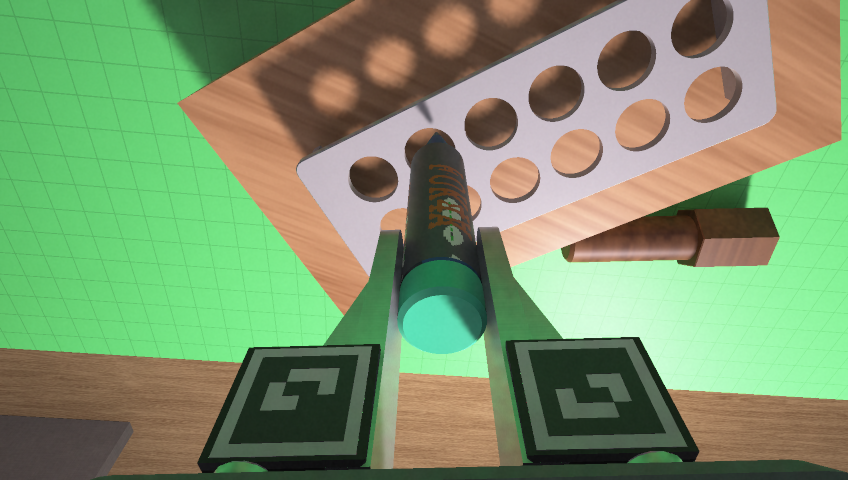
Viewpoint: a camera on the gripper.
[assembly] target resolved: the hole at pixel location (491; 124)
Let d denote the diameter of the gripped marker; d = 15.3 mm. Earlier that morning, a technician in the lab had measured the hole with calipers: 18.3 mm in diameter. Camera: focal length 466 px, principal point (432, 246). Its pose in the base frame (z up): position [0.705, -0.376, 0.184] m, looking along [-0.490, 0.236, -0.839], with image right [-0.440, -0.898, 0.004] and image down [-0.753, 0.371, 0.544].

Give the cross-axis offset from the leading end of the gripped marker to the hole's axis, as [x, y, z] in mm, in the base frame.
[-6.2, -17.6, 0.0]
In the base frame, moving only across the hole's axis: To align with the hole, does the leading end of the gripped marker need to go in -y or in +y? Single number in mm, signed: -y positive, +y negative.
17.6
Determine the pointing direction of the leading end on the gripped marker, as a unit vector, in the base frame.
[0.00, 0.00, -1.00]
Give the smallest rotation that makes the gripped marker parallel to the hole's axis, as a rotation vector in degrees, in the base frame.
[0, 0, 0]
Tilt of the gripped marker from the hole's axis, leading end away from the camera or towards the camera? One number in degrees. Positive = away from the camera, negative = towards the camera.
0
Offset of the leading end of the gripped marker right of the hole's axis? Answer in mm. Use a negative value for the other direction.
-18.6
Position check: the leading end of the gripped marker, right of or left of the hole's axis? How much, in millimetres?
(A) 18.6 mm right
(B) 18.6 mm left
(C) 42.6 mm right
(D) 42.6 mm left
B
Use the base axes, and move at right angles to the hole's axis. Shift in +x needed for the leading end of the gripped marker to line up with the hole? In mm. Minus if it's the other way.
-6.2
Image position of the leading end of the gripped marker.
(436, 134)
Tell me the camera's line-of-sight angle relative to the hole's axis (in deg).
20
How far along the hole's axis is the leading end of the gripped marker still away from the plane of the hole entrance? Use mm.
2.9 mm
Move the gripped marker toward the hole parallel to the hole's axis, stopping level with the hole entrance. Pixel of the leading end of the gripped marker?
(436, 131)
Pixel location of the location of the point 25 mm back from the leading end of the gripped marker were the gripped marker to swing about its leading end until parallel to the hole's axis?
(437, 163)
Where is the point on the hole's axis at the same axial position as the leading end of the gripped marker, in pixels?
(492, 127)
